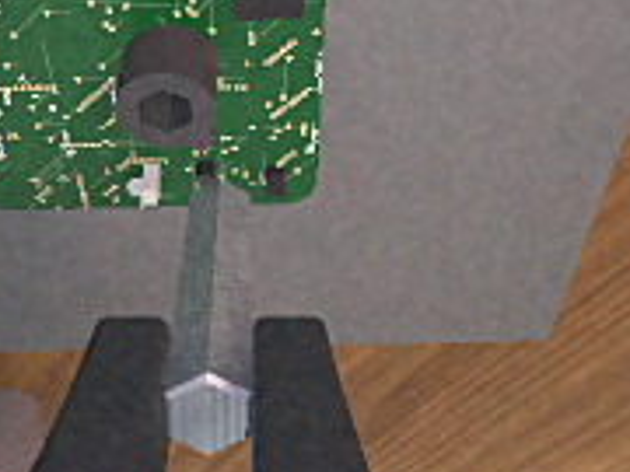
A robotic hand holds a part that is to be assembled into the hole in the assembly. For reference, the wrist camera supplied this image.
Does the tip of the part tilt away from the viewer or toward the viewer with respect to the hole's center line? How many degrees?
22 deg away
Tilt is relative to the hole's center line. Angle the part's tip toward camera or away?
toward
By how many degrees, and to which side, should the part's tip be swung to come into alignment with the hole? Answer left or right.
2 degrees, left
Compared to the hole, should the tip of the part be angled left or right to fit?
Left.
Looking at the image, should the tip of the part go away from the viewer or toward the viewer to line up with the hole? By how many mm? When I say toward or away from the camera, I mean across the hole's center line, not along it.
4.7 mm away
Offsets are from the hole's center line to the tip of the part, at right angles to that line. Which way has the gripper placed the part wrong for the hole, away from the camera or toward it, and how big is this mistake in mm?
Toward the camera, 4.7 mm.
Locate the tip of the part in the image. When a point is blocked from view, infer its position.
[220, 206]
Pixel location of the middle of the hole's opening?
[165, 111]
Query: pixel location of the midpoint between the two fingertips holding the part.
[211, 369]
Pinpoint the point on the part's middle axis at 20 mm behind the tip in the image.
[214, 300]
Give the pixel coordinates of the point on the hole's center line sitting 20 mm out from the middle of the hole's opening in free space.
[154, 215]
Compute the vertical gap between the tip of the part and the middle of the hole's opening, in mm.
21.8
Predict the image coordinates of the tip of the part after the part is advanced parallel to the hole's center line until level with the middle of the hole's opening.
[223, 93]
